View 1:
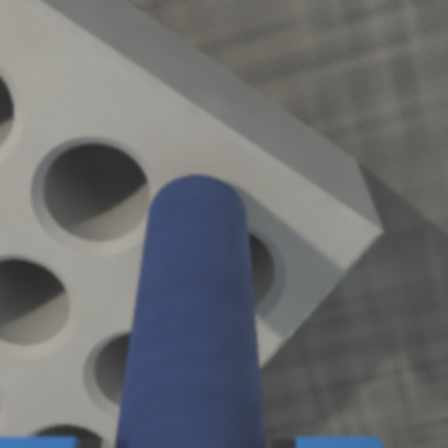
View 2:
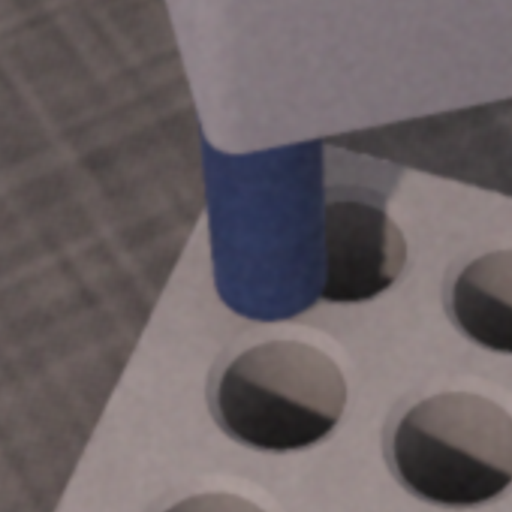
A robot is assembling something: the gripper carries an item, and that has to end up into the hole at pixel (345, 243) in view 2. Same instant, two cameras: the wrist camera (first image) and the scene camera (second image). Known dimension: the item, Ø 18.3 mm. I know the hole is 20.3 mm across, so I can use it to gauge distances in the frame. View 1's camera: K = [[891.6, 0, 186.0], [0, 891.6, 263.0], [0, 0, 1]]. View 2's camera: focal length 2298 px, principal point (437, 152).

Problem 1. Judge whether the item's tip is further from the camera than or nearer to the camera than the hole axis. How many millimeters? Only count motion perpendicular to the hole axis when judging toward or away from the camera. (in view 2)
Nearer, 8 mm
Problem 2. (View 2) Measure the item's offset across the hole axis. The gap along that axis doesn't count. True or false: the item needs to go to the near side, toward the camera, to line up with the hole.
False
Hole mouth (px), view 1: (223, 277)
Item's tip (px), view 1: (197, 220)
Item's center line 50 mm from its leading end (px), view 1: (192, 380)
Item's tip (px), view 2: (270, 274)
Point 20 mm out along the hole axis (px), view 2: (344, 170)
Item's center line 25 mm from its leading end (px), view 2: (264, 181)
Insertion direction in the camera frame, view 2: [-0.02, 0.61, 0.79]
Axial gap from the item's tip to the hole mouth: 4 mm
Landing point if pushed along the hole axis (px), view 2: (270, 287)
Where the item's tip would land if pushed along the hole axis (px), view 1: (197, 212)
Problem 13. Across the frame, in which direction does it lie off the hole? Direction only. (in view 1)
left
